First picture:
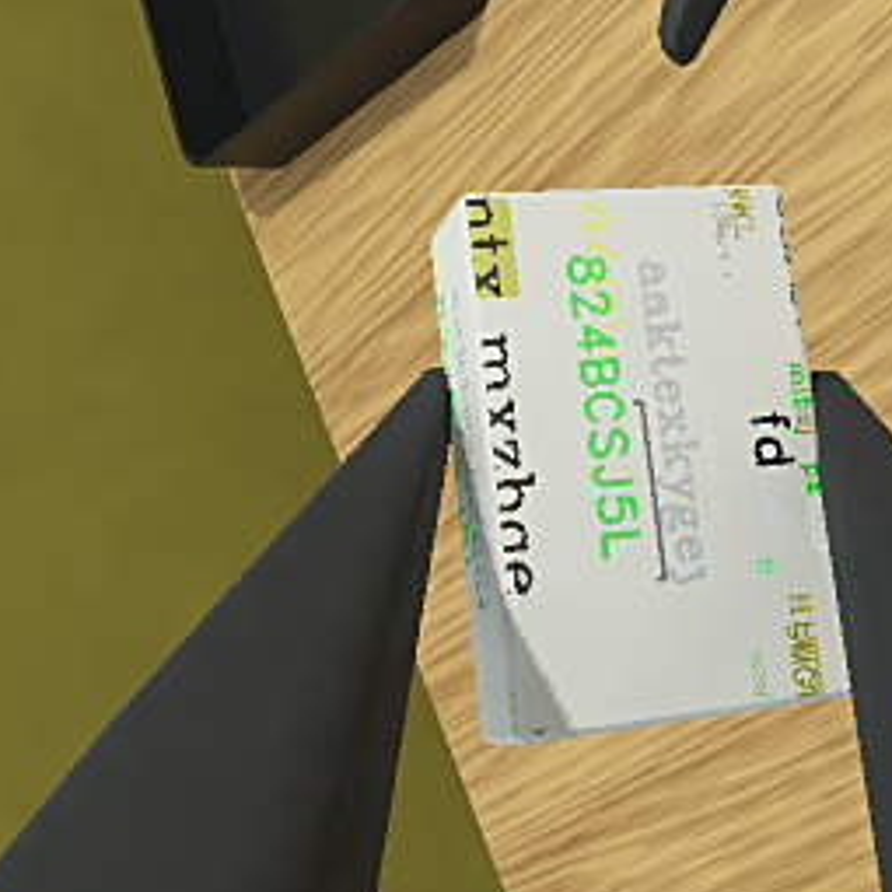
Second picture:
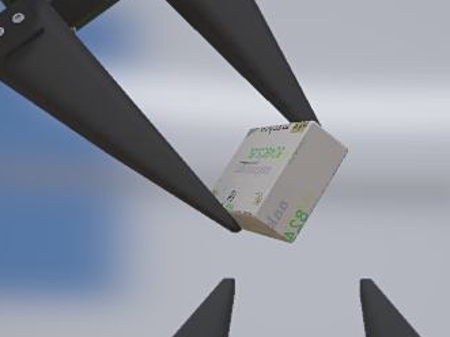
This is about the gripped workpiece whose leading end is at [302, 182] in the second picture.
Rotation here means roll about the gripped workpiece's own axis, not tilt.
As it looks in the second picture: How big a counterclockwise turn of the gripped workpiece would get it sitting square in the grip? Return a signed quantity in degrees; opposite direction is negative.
-18

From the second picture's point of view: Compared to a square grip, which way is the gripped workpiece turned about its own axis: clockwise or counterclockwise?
Counterclockwise

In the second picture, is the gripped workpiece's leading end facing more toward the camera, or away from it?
Toward

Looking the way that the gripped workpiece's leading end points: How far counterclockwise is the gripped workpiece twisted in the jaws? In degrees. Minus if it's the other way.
-18

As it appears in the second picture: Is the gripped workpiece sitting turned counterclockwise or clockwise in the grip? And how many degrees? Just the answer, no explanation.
Counterclockwise, 18°
